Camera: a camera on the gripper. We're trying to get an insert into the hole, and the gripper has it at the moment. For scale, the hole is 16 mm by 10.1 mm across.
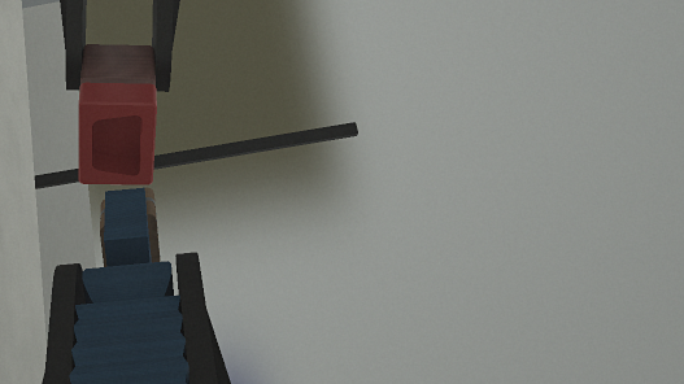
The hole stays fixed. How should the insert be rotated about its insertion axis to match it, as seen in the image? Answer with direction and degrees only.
clockwise 7 degrees
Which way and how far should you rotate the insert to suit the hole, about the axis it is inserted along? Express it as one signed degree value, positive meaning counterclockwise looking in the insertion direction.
-7°
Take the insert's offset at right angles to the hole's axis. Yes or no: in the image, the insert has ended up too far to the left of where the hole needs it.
No
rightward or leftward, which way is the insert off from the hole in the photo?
rightward
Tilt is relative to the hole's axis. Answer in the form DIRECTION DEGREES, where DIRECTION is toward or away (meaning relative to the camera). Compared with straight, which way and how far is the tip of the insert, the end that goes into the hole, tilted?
away 10
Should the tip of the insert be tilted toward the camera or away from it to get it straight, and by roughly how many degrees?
Toward the camera, 10°
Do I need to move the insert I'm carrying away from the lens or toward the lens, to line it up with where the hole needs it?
I need to move it toward the lens.
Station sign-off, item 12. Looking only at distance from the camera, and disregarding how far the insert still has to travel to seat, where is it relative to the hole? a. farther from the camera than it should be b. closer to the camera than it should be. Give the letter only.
a
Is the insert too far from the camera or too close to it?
Too far from the camera, by 0.7 mm.
